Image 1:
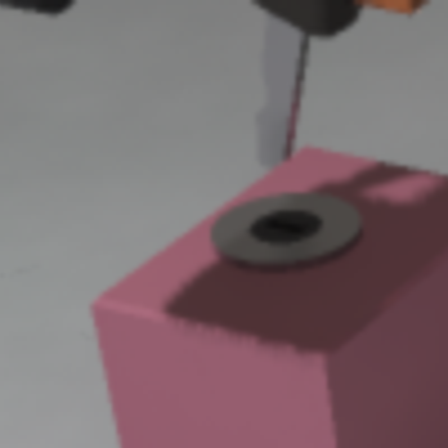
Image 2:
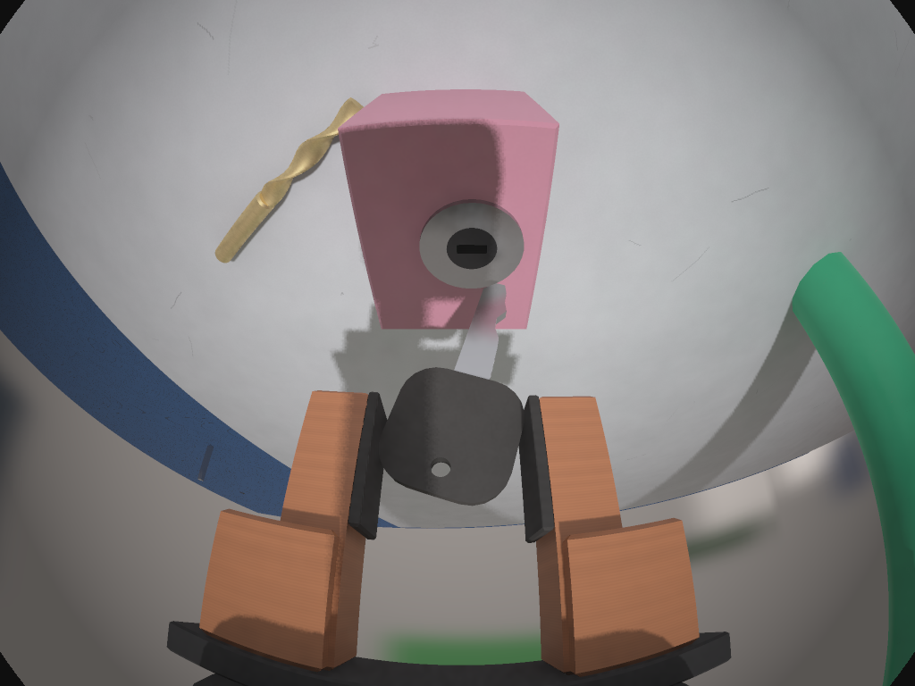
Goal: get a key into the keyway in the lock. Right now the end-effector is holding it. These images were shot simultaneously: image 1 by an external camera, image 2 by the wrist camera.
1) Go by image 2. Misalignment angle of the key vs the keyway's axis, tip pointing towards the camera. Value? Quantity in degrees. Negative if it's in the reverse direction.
2

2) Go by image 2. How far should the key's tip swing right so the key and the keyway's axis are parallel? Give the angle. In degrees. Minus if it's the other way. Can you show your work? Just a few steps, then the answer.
Tip at [500, 287]
50 mm back along its center line: [443, 460]
If it were straight, that would be at [517, 464]
The difference has a component of 74.0 px left
At about 5.14 px/mm, that's 74.0 / 5.14 = 14.4 mm
Its back end leans asin(14.4 / 50) = 17° that way, so its tip points right
Final answer: -17

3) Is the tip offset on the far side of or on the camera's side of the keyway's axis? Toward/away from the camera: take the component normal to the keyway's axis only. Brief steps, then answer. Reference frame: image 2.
Image 2: tip at [500, 287], keyway at [471, 249]
Image 1: tip at [268, 164], keyway at [285, 226]
Let g be the gap along the axis, d the offset away from image 2's camera, and s the offset to the right in image 2
s ≈ 7.0 mm
In image 2 it looks 10.9 mm out along the axis: 0.56 g + 0.82 d - 0.05 s = 10.9
In image 1 it looks 11.8 mm out along the axis: 0.9 g + 0.36 d + 0.23 s = 11.8
Solving: g = 8.0 mm, d = 8.2 mm
Final answer: far side

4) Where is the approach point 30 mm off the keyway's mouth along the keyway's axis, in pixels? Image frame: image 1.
[263, 73]

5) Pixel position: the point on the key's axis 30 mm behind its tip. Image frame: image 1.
[289, 18]

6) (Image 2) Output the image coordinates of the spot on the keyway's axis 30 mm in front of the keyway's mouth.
[474, 328]

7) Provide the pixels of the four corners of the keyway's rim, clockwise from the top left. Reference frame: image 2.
[456, 244], [487, 244], [486, 253], [456, 253]

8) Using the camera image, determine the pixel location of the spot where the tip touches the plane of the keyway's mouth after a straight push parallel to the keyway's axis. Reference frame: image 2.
[497, 270]

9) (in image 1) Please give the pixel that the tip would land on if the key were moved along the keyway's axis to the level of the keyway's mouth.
[274, 203]

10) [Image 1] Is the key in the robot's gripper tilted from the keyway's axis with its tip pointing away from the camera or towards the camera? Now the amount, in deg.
away, 7°

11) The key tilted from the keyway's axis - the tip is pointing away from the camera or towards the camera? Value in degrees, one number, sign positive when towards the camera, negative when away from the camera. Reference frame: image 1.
-7
